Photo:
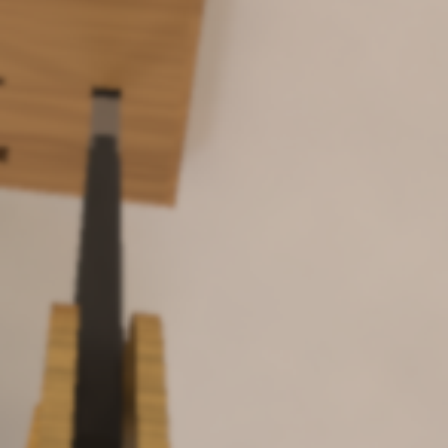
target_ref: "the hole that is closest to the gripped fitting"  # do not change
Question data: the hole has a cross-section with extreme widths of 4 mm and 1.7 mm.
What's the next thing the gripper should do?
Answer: It's lined up and straight, so push it straight in.

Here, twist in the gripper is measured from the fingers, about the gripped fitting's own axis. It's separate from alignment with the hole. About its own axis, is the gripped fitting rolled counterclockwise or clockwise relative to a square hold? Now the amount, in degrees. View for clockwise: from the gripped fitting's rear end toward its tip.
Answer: Can't tell exactly from this view: probably between 16.0 degrees clockwise and 13.0 degrees counterclockwise. A closer look or another angle would help.

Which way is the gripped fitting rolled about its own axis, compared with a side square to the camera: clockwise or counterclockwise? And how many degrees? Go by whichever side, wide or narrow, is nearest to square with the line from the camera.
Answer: Unclear from this view: somewhere between 28.0 degrees clockwise and 1.0 degrees counterclockwise. I'd look again from closer, or from another side.
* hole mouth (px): [106, 93]
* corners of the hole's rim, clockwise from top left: [91, 85], [122, 89], [120, 100], [90, 97]
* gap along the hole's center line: 2 mm
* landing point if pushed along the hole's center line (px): [106, 93]
